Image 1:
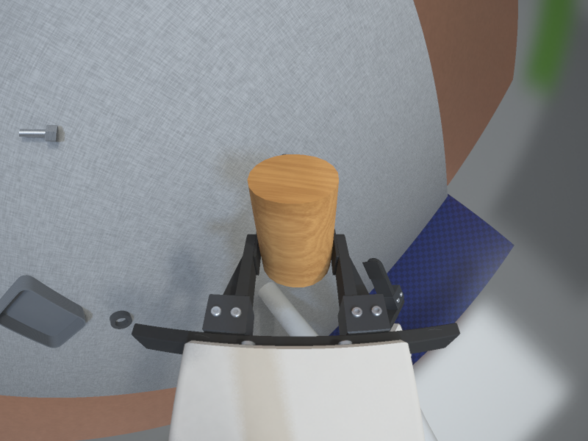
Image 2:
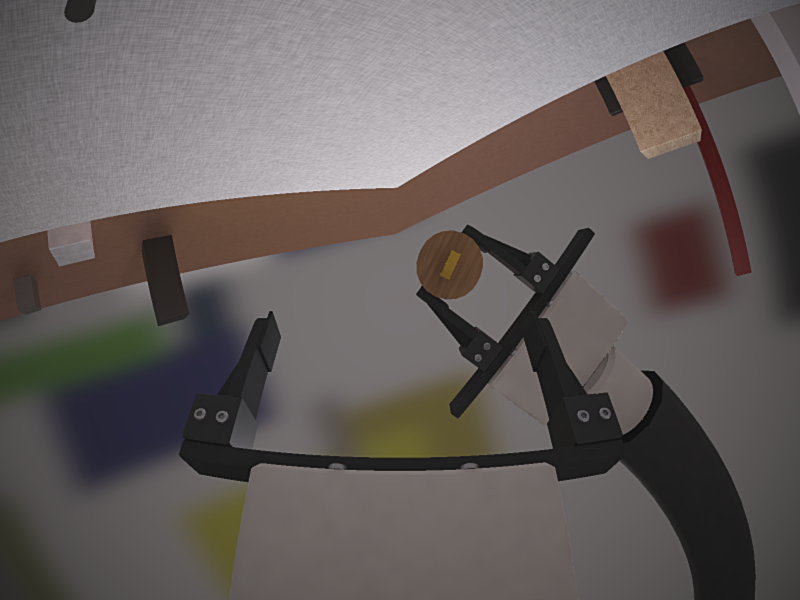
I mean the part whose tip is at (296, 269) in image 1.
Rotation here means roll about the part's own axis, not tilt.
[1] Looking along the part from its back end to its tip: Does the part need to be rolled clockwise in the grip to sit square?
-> no

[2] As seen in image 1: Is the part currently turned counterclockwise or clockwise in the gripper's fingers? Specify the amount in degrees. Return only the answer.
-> clockwise, 12°

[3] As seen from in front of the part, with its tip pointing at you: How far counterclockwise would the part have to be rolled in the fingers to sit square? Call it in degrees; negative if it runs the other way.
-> -12

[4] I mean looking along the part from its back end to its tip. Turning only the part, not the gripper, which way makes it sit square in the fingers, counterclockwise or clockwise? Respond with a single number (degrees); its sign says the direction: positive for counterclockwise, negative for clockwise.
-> +12
